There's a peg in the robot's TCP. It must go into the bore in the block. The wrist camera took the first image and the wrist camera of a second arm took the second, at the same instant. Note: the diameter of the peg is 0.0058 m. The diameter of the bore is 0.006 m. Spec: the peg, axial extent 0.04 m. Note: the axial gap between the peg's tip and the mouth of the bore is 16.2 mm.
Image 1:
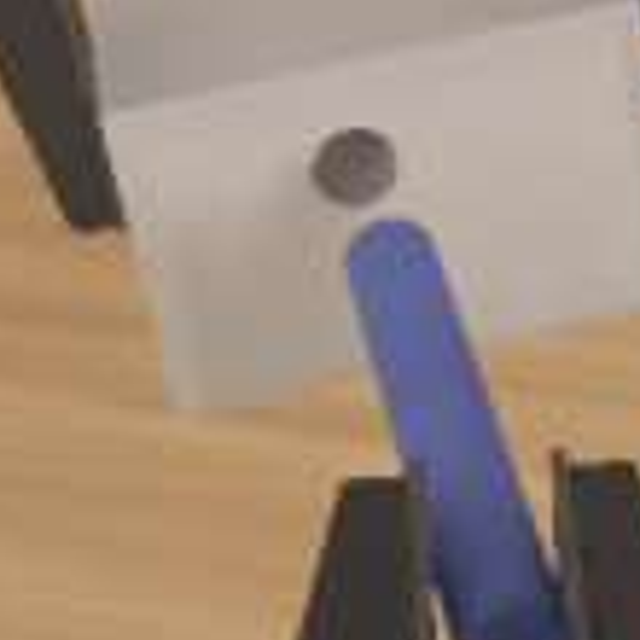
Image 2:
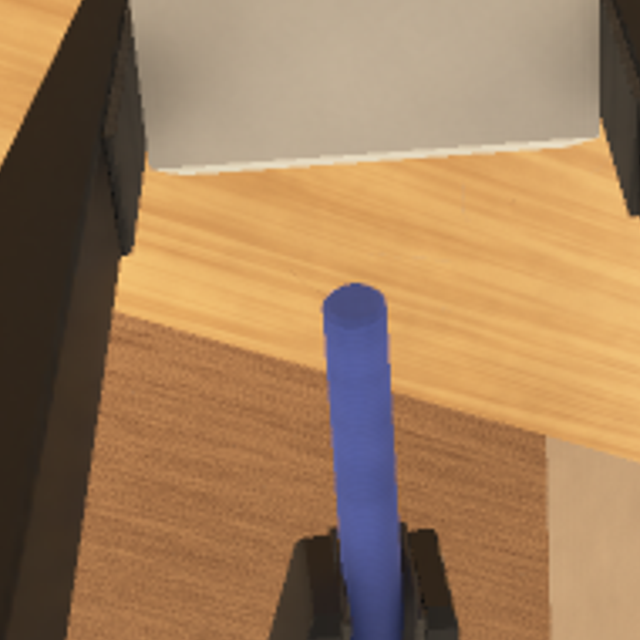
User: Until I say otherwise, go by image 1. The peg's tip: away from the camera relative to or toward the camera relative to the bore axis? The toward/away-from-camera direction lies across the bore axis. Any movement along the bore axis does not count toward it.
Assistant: Toward
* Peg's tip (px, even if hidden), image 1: (389,255)
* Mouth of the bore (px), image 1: (355,168)
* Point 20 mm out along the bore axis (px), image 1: (401,311)
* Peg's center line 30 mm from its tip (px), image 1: (477,528)
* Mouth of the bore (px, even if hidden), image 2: (341,133)
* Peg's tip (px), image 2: (354,300)
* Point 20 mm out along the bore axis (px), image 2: (354,321)
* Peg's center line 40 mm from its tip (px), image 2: (375,633)
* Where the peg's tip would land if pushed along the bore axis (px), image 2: (343,146)
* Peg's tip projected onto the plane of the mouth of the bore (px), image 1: (353,143)
